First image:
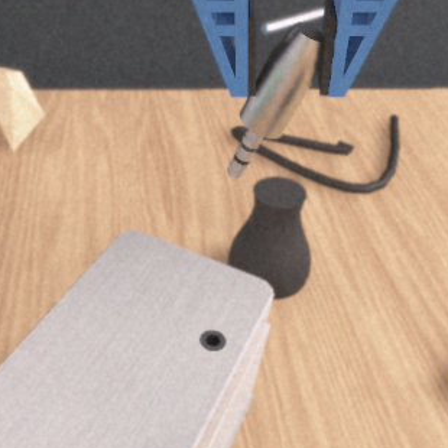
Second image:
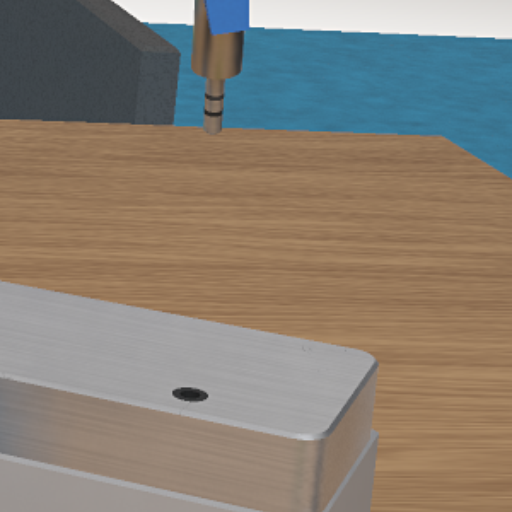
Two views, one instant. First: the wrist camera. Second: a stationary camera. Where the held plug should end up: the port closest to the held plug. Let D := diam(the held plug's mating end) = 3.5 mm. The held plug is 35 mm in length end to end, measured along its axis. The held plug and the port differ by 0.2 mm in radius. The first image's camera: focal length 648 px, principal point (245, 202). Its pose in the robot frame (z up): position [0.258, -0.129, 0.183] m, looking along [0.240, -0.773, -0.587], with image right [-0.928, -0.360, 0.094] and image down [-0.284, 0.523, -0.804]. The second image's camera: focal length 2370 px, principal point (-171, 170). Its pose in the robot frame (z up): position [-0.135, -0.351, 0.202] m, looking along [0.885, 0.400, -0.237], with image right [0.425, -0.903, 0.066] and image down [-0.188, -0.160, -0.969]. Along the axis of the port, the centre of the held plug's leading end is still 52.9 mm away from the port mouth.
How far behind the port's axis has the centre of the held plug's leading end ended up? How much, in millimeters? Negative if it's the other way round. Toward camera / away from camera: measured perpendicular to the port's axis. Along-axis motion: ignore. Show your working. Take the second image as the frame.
The second image: tip at (212, 131), port at (190, 394)
The first image: tip at (233, 174), port at (212, 340)
Let g be the gap along the axis, d the offset away from the second image's camera, and s the offset to the right in the second image
s ≈ -0.2 mm
In the second image it looks 49.9 mm out along the axis: 0.92 g + 0.38 d = 49.9
In the first image it looks -2.7 mm across the axis (right is positive): -1.0 d - 0.01 s = -2.7
Solving: g = 53.1 mm, d = 2.7 mm
Answer: 2.7

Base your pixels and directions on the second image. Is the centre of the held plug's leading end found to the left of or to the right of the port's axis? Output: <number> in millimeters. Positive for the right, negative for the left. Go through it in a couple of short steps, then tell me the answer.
Tip at (212, 131), port at (190, 394)
Gap along the axis ≈ 52.9 mm
Pushed straight in, it lands at (189, 389)
Its miss has a component of 0.8 px to the left
Scale that way ≈ 5.17 px/mm
Offset = 0.8 / 5.17 = 0.2 mm
Answer: -0.2

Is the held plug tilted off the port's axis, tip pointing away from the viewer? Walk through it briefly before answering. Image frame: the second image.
If it were straight, the held plug would be seen about 74° from end-on
It's seen about 59° from end-on
Its back end leans 74 - 59 = 15° toward the viewer, so its tip points away from the viewer
Answer: Yes

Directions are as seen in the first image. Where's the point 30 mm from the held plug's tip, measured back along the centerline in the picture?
(298, 55)

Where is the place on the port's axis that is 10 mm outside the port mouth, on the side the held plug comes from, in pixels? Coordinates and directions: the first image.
(218, 314)

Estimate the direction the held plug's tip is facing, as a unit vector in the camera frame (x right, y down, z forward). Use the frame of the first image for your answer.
[-0.40, 0.69, 0.60]

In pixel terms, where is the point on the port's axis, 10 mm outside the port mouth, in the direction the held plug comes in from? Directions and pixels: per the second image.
(194, 347)

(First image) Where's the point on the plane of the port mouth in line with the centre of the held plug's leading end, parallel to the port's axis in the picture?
(202, 339)
